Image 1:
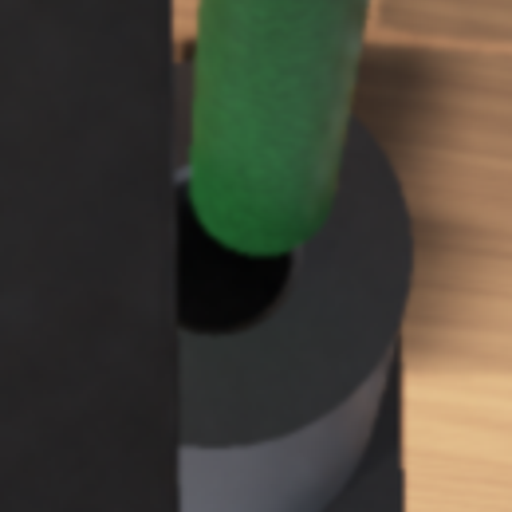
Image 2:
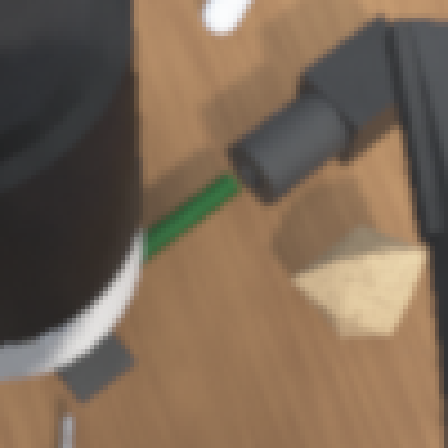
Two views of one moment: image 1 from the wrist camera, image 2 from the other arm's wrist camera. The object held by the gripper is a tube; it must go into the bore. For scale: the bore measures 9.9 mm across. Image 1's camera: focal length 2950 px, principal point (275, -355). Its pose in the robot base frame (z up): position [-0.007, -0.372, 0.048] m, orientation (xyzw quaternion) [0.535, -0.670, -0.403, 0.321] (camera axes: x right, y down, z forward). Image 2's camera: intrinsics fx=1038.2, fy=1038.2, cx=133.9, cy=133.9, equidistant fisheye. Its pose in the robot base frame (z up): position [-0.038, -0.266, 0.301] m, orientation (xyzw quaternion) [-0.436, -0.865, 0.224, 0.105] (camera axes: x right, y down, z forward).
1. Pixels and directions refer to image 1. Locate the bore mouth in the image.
(215, 247)
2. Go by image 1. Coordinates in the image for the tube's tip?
(263, 183)
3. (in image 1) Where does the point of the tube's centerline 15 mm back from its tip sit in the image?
(272, 101)
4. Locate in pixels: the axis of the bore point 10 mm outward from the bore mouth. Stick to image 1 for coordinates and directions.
(218, 198)
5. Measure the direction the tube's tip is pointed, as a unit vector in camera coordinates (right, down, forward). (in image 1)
[-0.04, 0.47, 0.88]
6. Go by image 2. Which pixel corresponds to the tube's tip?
(232, 182)
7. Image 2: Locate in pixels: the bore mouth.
(251, 175)
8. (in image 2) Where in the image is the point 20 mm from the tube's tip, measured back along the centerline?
(186, 216)
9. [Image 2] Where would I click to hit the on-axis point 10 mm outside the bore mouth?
(228, 192)
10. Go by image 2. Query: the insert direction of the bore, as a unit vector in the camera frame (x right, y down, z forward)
[0.79, -0.55, 0.29]
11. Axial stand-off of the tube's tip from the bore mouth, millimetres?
5 mm
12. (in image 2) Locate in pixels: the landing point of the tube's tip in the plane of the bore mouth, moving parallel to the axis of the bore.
(245, 172)
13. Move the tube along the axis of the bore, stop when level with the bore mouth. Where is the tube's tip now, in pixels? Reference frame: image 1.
(260, 210)
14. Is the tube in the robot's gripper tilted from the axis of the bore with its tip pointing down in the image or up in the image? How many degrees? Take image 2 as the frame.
0°
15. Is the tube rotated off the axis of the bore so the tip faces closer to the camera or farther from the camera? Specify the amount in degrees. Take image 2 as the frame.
0°
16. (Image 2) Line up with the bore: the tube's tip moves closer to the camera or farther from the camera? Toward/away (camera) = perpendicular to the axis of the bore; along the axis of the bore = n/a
Closer
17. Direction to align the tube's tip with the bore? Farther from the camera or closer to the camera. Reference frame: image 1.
Closer
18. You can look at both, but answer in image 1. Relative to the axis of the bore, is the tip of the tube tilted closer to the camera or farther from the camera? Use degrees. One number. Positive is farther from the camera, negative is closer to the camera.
0
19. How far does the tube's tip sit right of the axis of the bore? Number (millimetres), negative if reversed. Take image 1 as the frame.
3
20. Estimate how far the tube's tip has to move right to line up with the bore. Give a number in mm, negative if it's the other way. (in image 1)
-3
